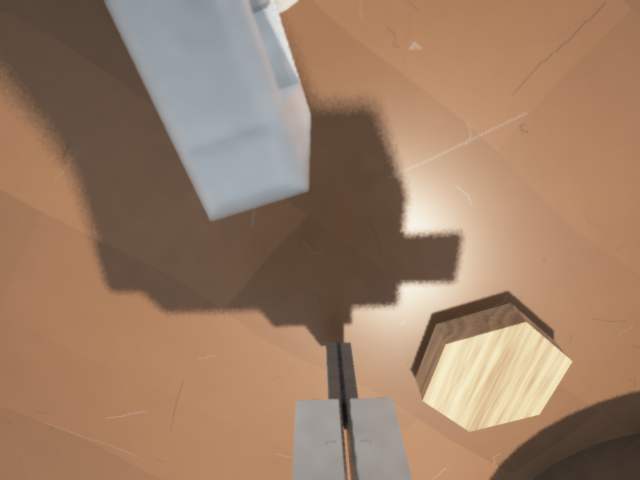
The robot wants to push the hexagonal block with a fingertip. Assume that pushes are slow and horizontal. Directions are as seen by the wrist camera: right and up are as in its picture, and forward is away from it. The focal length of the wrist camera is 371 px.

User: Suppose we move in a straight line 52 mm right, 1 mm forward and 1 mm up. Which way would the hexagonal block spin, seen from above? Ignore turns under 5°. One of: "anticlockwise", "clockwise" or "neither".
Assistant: clockwise

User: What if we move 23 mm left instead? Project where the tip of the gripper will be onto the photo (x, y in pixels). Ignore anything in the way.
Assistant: (282, 353)
